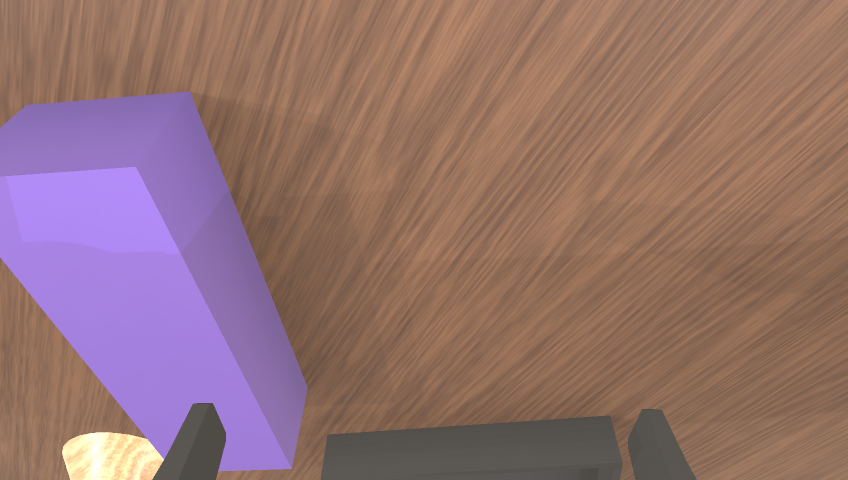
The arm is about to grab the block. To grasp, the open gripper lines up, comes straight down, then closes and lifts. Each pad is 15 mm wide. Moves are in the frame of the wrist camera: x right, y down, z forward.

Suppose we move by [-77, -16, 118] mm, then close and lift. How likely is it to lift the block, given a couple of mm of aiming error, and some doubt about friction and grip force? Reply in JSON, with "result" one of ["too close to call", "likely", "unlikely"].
{"result": "too close to call"}
